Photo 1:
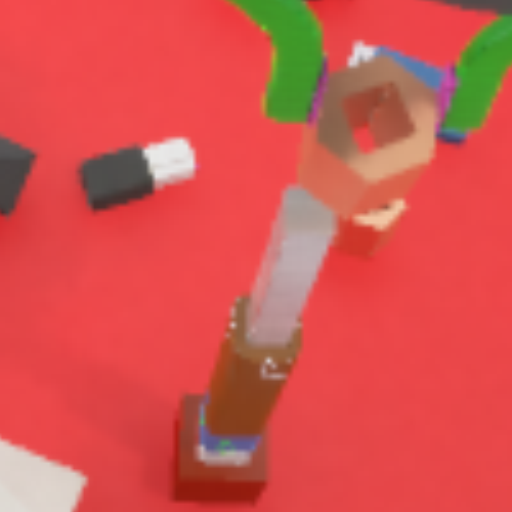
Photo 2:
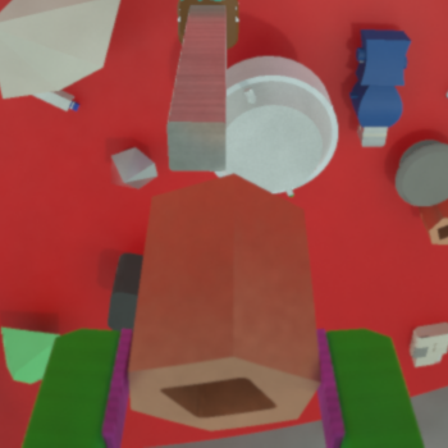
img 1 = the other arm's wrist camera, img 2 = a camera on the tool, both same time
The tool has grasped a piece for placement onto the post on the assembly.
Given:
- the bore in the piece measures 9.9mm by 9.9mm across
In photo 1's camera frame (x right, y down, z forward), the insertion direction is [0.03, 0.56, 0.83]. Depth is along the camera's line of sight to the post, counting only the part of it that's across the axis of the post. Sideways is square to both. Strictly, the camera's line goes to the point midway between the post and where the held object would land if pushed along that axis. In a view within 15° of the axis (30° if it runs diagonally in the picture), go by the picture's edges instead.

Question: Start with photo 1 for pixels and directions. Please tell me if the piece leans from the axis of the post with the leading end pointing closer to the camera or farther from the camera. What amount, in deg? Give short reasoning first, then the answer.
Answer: If it were straight, the piece would be seen about 30° from end-on
It's seen about 20° from end-on
Its tail end leans 30 - 20 = 10° closer to the camera, so its leading end points farther from the camera
Final answer: farther, 10°

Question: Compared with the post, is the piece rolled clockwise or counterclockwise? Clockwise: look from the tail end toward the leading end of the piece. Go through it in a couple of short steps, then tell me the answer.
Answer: Across its leading end, its midline runs from [331, 112] to [374, 210]
Matched to the post, that would run from [352, 109] to [352, 214]
So it's rolled about 24° counterclockwise
Final answer: counterclockwise
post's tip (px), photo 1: [309, 210]
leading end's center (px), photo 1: [352, 161]
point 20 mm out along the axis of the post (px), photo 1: [327, 161]
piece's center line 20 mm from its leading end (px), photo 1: [373, 125]
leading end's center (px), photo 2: [223, 229]
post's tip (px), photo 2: [197, 147]
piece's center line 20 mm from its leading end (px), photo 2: [221, 366]
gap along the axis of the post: 20.6 mm
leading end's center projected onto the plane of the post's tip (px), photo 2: [224, 147]
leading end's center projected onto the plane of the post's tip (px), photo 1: [333, 211]
